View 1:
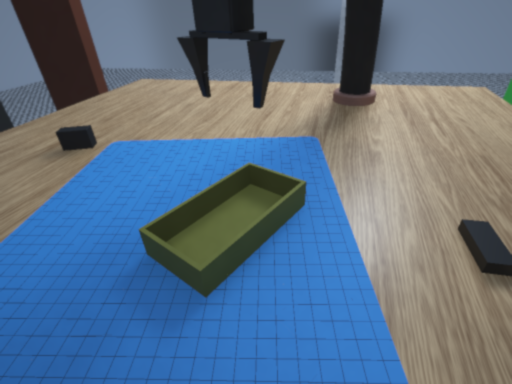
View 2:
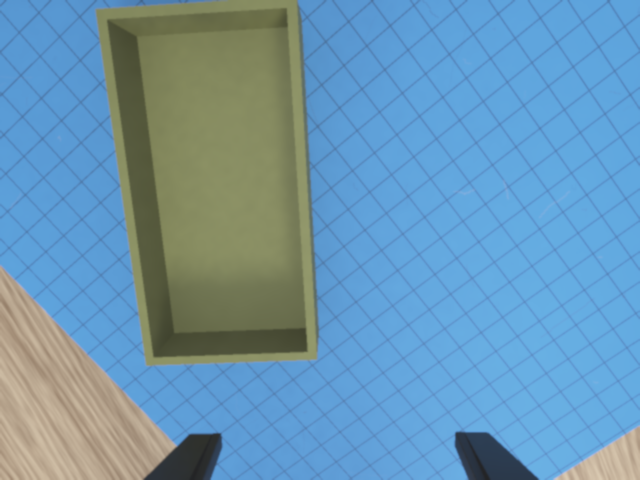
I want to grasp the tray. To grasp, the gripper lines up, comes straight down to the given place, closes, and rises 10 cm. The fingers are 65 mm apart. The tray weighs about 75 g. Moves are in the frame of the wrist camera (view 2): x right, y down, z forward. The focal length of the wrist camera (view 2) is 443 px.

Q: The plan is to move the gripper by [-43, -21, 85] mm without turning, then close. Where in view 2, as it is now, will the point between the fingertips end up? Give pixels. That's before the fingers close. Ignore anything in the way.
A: [238, 314]

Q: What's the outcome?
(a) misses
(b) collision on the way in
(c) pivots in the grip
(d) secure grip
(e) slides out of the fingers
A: b

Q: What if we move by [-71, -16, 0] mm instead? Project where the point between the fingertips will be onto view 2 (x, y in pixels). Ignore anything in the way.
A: [85, 382]

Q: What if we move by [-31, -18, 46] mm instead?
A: [251, 339]
